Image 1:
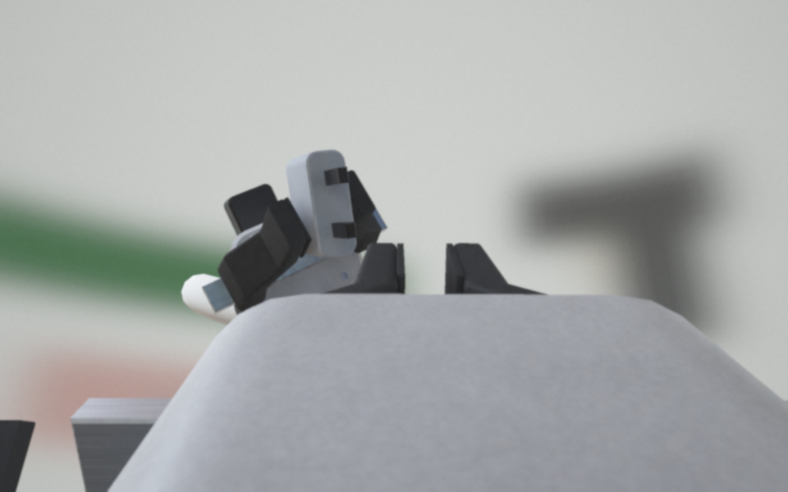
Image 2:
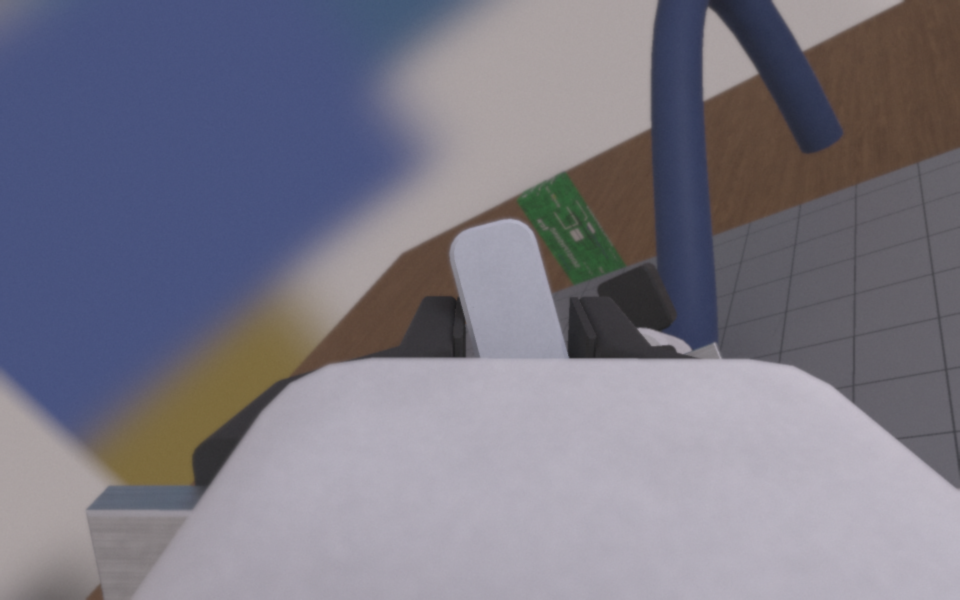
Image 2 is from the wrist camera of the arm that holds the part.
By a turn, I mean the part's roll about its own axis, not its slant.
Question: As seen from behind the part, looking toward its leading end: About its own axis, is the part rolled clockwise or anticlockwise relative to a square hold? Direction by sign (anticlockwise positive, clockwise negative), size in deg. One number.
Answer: 15
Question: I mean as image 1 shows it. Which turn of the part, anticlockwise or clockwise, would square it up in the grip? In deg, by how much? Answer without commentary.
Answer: Anticlockwise, 15°
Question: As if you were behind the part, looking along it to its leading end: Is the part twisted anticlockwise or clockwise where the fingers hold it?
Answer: Anticlockwise
